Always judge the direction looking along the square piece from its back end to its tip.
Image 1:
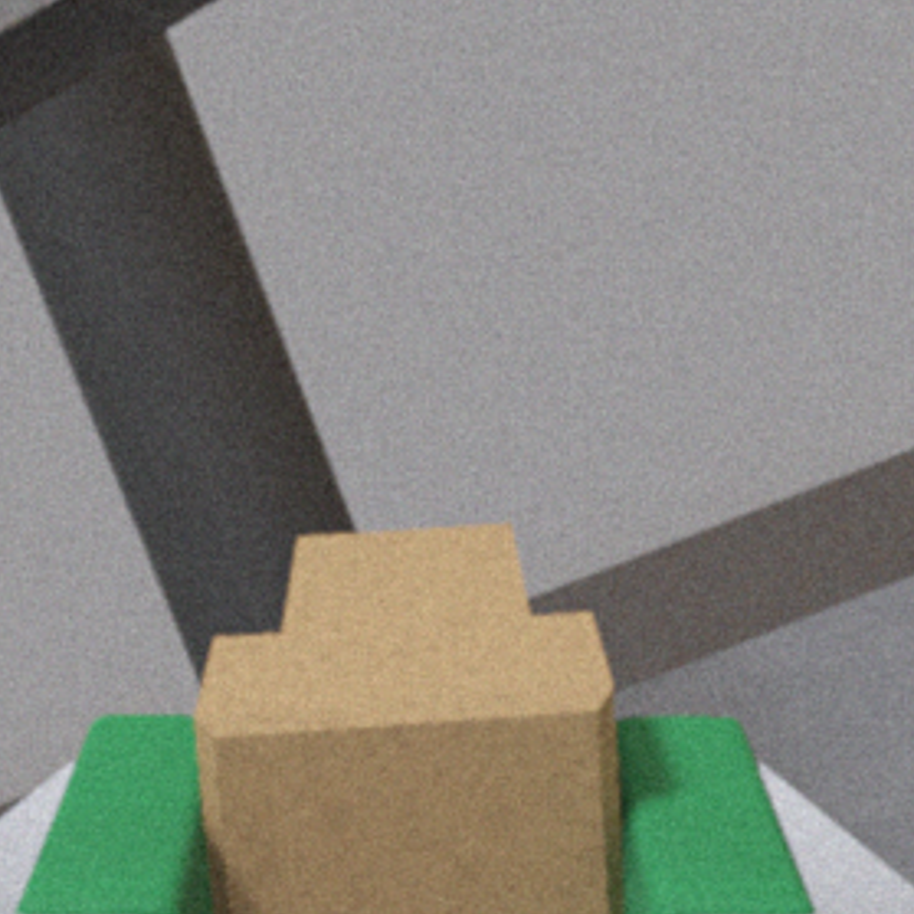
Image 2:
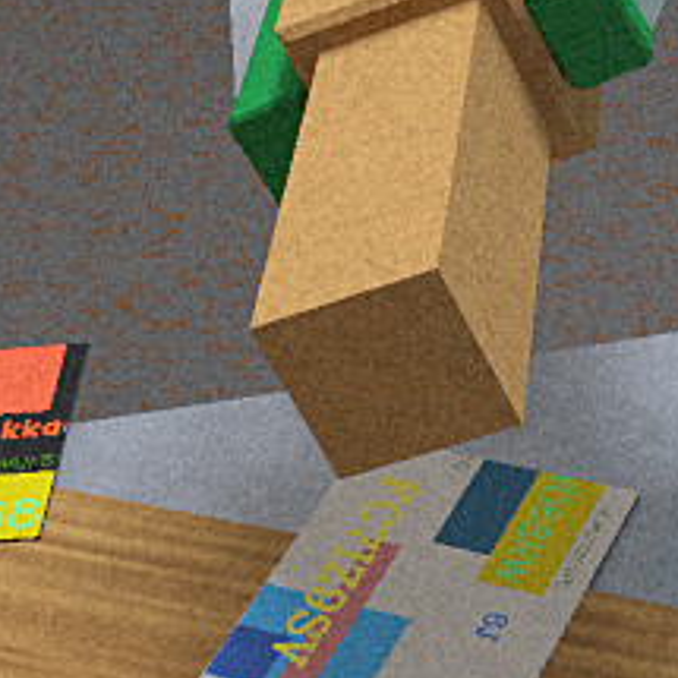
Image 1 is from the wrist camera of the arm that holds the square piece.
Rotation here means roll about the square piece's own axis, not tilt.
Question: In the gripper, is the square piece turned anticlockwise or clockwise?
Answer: Anticlockwise
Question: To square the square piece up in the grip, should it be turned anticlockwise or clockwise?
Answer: Clockwise
